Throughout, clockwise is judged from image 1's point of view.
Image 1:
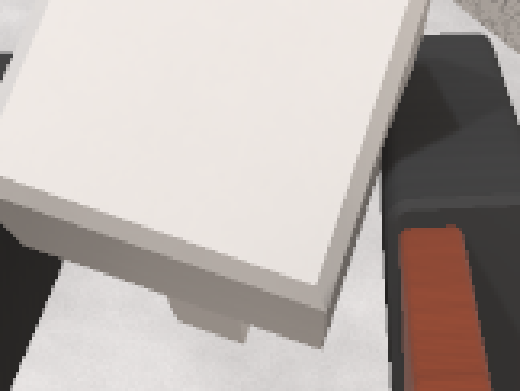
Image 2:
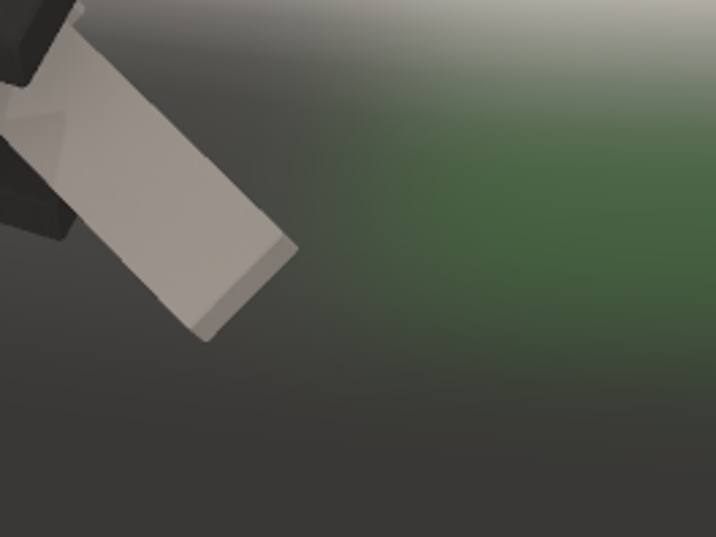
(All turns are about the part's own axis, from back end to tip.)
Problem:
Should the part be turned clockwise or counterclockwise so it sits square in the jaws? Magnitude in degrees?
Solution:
21° counterclockwise
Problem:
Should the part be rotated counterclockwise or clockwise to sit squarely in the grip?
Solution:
counterclockwise
